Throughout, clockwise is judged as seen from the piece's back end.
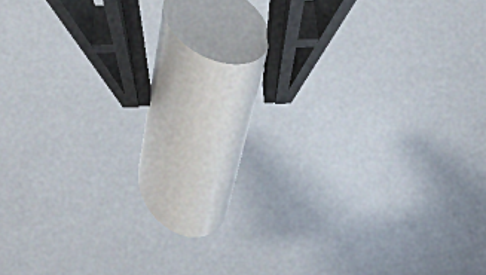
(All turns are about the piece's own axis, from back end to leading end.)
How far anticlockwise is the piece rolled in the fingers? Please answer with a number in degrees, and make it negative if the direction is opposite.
10
